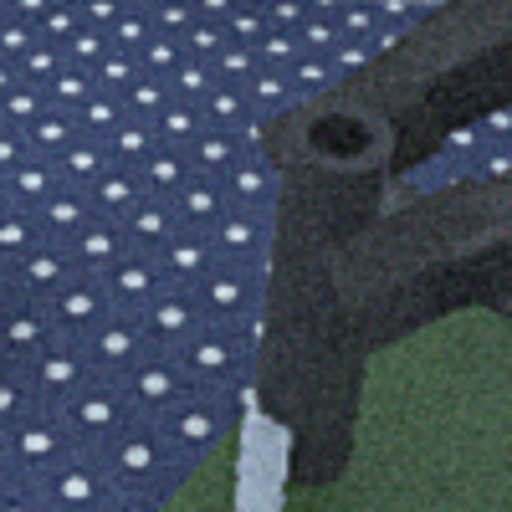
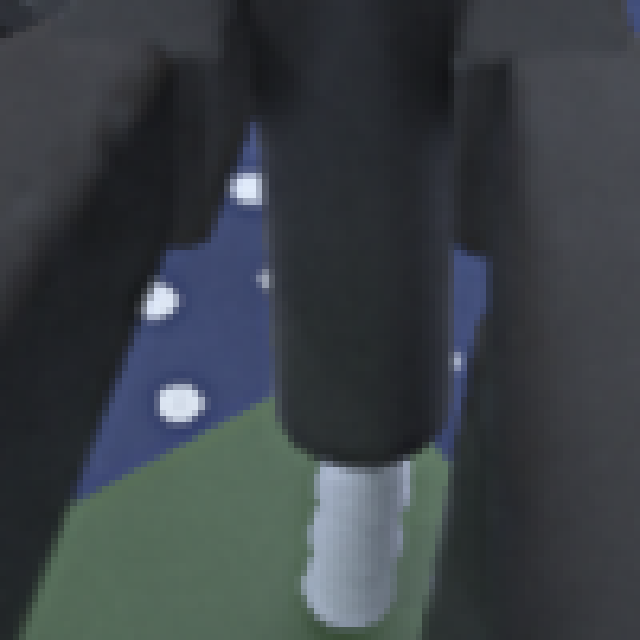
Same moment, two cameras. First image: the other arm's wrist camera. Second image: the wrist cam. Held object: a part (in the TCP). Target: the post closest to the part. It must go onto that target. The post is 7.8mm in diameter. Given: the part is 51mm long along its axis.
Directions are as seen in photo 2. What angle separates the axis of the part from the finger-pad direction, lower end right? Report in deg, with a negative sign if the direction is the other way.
0
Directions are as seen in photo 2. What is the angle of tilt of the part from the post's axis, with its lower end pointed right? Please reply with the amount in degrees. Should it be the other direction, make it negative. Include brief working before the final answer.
Lower end at [363, 399]
30 mm back along its center line: [357, 108]
If it were straight, that would be at [400, 118]
The difference has a component of 44.3 px left
At about 15.12 px/mm, that's 44.3 / 15.12 = 2.9 mm
Its top leans asin(2.9 / 30) = 6° that way, so its lower end points right
Final answer: 6
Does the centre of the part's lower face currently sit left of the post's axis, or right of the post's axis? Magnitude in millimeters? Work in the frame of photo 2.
left, 0.8 mm
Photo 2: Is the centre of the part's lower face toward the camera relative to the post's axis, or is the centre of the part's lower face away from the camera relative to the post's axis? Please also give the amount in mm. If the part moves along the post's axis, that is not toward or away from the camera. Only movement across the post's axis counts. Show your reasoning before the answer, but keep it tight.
Photo 2: lower end at [363, 399], post at [377, 380]
Photo 1: lower end at [298, 394], post at [268, 408]
Let g be the gap along the axis, d the offset away from photo 2's camera, and s the offset to the right in photo 2
s ≈ -0.8 mm
In photo 2 it looks -1.5 mm out along the axis: 0.62 g + 0.79 d = -1.5
In photo 1 it looks 2.5 mm out along the axis: 0.69 g - 0.26 d + 0.67 s = 2.5
Solving: g = 2.8 mm, d = -4.1 mm
Final answer: toward, 4.1 mm
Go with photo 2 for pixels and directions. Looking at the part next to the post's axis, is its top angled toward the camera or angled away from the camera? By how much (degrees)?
away, 1°
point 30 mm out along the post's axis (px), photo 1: [284, 255]
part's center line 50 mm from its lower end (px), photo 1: [338, 142]
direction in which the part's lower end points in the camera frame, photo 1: [-0.10, 0.60, 0.79]
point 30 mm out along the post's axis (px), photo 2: [414, 106]
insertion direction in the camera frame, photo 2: [-0.11, 0.76, 0.64]
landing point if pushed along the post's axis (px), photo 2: [360, 422]
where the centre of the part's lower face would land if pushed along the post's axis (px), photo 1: [296, 407]
